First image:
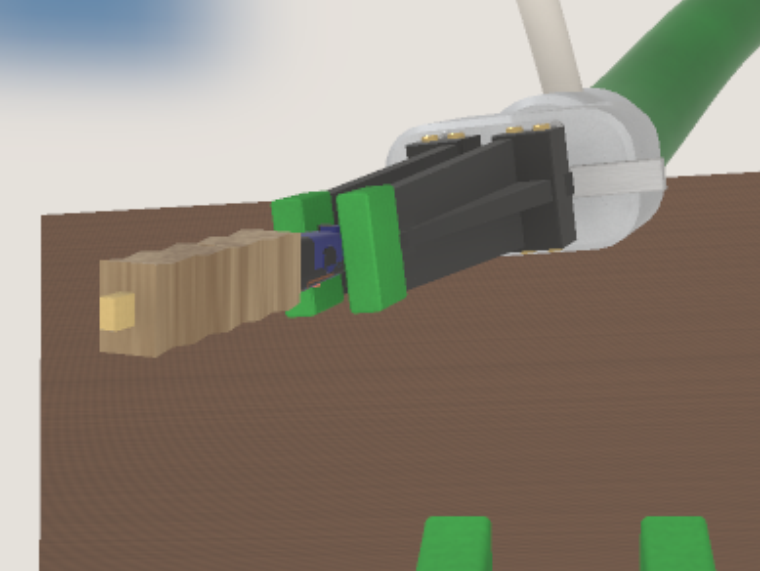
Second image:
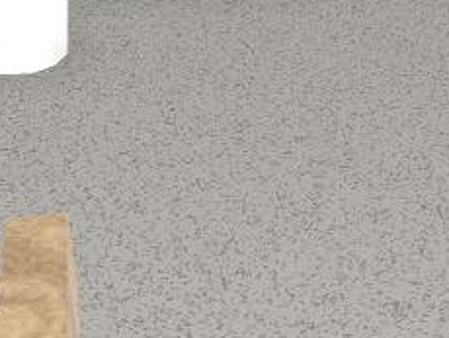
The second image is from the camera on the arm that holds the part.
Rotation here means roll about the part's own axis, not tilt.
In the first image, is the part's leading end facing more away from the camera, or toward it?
toward
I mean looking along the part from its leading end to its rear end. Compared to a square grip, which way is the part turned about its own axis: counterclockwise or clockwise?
clockwise
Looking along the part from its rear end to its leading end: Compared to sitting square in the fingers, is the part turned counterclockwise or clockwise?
counterclockwise
